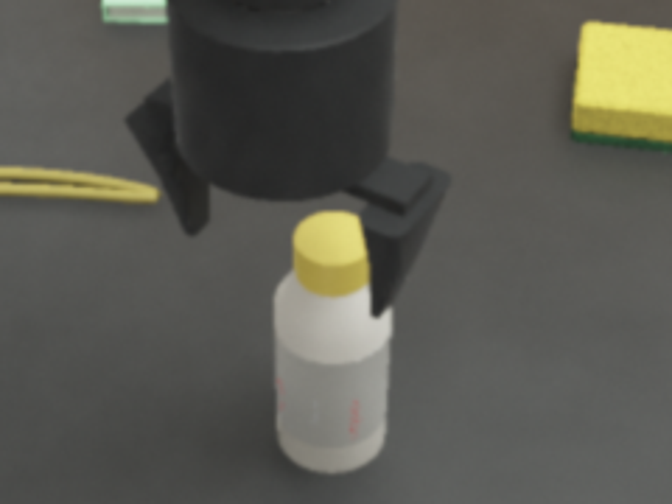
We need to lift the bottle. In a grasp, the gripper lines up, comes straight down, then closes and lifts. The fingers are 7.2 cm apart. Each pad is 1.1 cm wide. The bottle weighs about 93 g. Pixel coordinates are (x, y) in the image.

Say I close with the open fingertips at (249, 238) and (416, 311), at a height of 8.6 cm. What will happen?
It's held firmly, and lifts cleanly.
